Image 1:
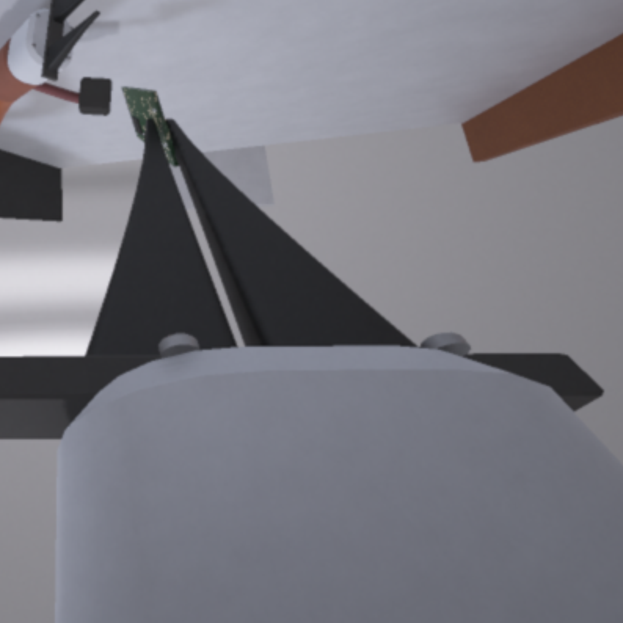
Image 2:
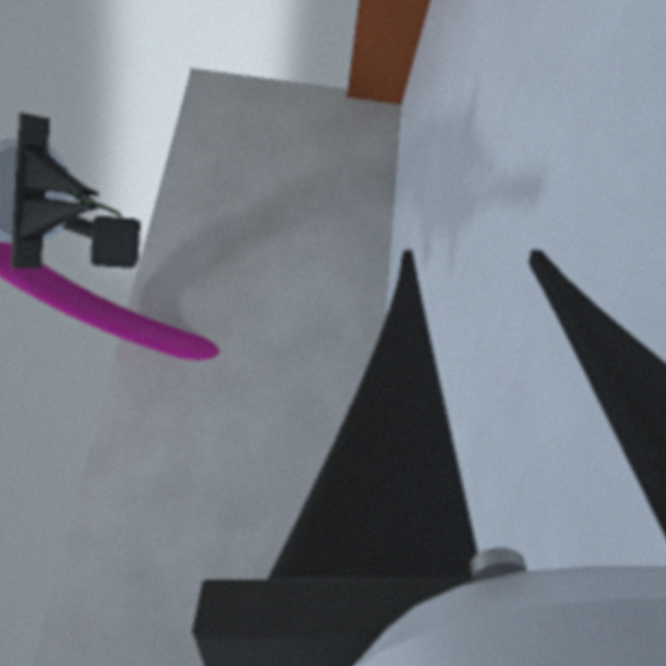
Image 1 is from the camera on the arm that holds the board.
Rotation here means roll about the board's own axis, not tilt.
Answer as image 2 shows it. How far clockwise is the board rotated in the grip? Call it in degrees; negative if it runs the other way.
18.8

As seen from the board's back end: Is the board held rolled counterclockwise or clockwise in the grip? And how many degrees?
counterclockwise, 18.8°
